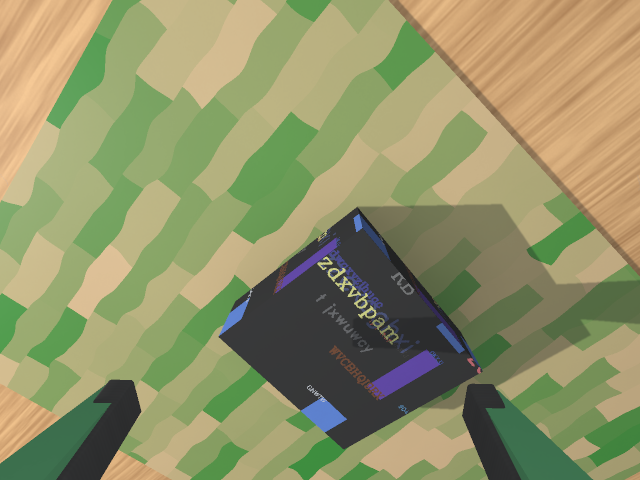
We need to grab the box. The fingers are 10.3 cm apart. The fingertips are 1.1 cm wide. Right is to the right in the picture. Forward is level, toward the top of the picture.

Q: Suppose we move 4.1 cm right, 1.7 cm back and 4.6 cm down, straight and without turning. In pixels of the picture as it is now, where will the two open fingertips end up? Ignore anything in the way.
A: [285, 348] and [515, 349]

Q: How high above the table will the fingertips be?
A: 1.7 cm

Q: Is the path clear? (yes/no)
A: no

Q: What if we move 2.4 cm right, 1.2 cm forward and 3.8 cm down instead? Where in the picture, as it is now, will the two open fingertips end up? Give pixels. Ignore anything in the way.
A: [238, 301] and [497, 302]

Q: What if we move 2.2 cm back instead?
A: [150, 445] and [454, 450]

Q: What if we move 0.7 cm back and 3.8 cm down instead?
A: [186, 338] and [429, 340]

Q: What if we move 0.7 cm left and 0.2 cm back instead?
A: [117, 401] and [439, 405]

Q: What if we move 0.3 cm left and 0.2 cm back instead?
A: [131, 401] and [453, 405]
